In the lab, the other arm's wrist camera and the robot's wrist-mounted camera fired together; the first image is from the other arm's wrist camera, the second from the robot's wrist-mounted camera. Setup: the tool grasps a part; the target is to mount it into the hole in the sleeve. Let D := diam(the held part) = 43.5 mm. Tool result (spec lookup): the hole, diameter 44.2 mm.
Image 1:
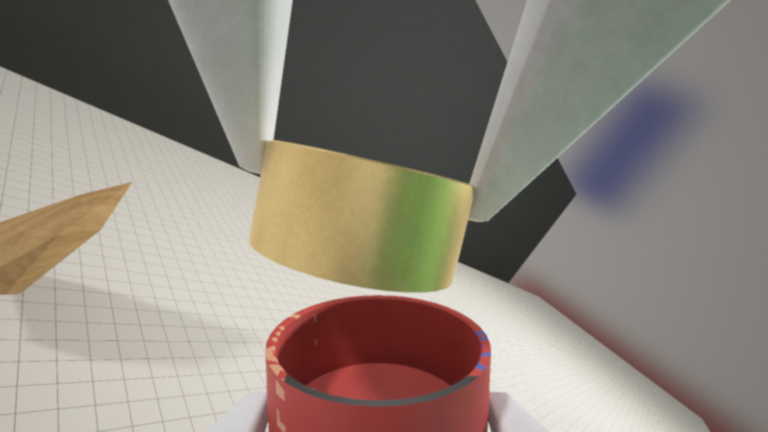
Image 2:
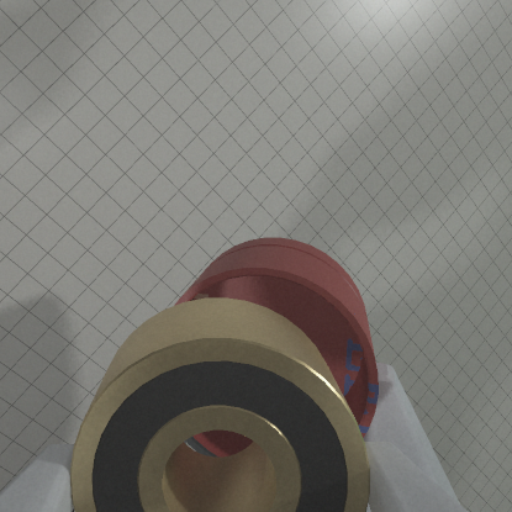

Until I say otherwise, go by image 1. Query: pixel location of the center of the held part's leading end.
[353, 254]
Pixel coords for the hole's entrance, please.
[378, 334]
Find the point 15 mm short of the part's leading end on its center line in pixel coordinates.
[368, 187]
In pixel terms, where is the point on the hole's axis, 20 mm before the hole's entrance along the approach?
[378, 246]
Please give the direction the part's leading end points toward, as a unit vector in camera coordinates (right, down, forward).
[-0.22, 0.97, 0.09]
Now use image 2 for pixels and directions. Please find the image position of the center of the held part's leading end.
[218, 414]
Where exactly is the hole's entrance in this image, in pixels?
[260, 377]
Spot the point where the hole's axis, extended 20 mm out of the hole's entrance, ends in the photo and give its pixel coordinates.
[245, 429]
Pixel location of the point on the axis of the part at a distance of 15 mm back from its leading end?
[219, 464]
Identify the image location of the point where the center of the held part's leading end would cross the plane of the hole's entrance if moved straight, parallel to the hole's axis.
[235, 370]
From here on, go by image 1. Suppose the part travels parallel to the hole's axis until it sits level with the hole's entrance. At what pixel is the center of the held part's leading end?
[353, 332]
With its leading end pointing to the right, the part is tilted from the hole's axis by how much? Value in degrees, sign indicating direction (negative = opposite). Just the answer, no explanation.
-13
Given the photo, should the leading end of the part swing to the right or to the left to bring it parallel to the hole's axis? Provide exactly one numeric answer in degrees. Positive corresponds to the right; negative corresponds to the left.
13
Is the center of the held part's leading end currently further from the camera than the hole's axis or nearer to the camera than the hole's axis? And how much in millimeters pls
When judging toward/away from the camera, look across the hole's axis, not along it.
Further, 1.0 mm
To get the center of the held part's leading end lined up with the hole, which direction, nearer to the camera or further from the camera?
Nearer
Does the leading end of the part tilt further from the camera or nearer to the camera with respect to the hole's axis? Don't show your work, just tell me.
Nearer
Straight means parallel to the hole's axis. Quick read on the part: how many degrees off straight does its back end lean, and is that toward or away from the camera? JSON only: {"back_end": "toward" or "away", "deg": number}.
{"back_end": "away", "deg": 2}
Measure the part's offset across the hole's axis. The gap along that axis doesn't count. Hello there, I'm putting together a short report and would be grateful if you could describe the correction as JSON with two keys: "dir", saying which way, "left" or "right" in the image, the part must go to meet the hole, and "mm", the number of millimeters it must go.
{"dir": "right", "mm": 5.5}
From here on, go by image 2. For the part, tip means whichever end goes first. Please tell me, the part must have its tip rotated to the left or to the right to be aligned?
To the right.
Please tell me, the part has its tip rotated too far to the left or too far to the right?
Too far to the left.
